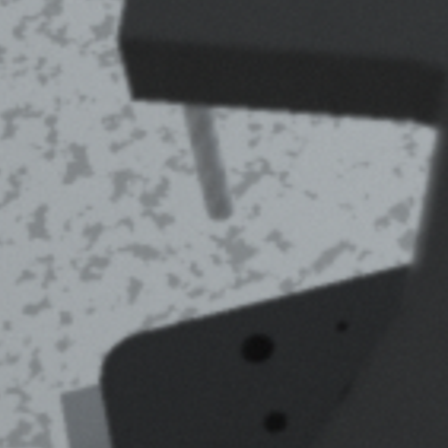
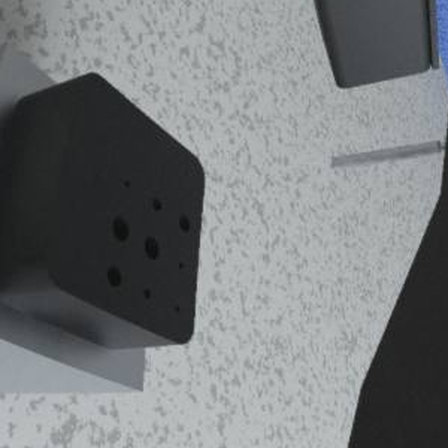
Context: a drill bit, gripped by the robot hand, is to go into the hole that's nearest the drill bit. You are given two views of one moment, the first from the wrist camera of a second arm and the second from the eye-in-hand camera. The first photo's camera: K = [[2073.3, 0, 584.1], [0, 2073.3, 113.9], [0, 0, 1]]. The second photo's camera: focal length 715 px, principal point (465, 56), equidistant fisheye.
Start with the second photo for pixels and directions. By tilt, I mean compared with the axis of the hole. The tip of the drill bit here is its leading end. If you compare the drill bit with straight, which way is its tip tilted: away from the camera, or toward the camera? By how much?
Toward the camera, 5 degrees
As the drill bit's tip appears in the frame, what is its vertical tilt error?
Tip tilted up
